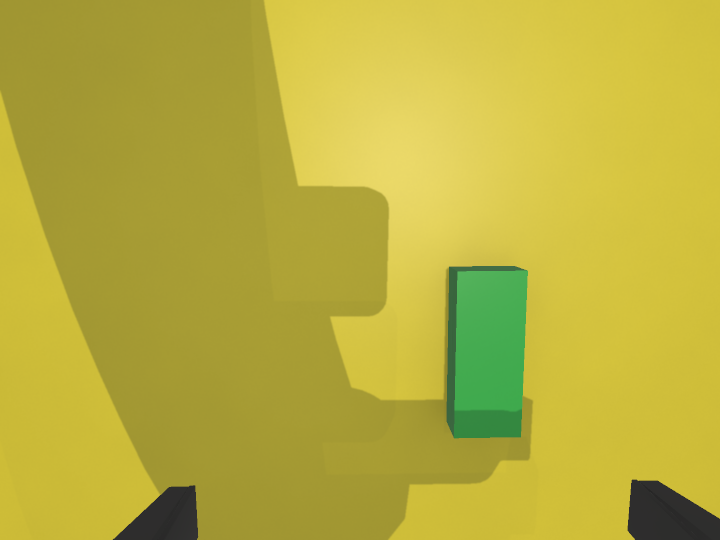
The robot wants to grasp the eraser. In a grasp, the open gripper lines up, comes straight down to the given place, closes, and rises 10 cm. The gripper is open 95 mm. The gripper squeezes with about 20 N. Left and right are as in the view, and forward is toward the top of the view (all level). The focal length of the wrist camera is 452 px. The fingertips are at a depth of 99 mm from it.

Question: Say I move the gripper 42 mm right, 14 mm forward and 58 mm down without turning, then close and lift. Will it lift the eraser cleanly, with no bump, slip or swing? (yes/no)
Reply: yes

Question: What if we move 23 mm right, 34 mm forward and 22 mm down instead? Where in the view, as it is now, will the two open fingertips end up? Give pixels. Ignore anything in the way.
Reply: [310, 332] and [674, 329]

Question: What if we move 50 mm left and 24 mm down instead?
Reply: [40, 454] and [394, 450]

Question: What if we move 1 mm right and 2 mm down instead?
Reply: [204, 504] and [627, 499]

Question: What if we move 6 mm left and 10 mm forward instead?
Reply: [165, 469] and [603, 464]
